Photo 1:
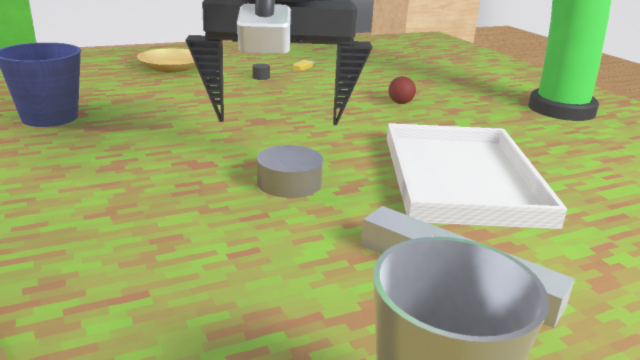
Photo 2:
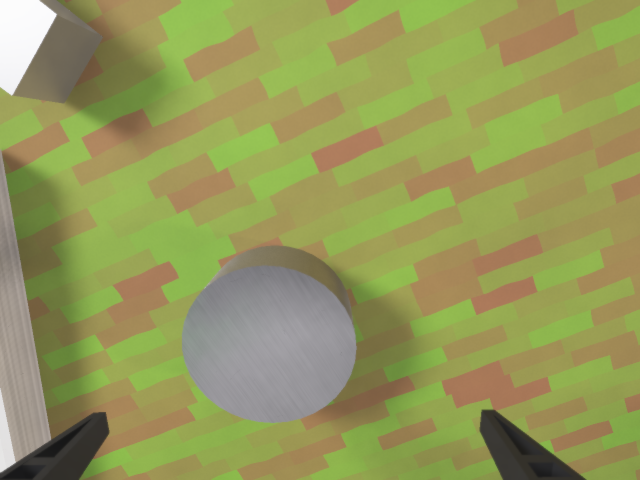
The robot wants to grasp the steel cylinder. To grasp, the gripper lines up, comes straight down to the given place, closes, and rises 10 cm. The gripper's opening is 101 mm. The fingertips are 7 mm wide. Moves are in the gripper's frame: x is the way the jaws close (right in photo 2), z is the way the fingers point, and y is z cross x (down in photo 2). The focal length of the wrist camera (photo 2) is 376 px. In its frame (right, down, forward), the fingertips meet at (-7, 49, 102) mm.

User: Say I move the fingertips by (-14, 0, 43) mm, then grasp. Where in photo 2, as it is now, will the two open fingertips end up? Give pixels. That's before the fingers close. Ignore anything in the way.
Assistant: (133, 341) and (396, 338)

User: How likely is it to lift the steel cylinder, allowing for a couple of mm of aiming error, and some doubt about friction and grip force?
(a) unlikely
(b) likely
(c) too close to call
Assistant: b
